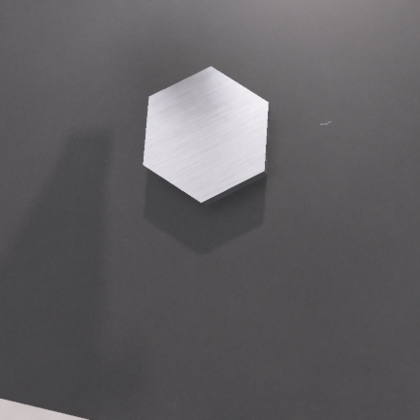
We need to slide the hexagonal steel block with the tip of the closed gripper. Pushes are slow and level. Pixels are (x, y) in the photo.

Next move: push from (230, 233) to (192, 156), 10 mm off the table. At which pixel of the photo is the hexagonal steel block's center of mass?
(209, 136)

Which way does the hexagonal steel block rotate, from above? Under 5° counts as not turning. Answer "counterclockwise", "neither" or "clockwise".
clockwise
